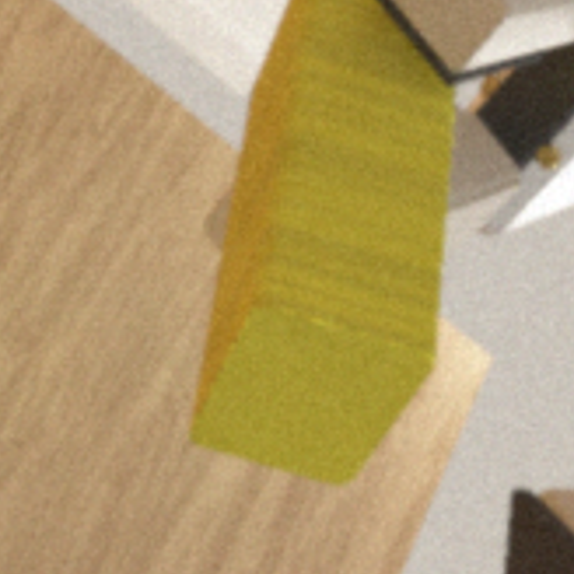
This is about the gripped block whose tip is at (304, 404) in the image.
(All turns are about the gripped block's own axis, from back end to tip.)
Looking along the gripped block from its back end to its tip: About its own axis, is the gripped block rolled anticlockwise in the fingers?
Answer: no

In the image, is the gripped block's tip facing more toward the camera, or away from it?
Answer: toward
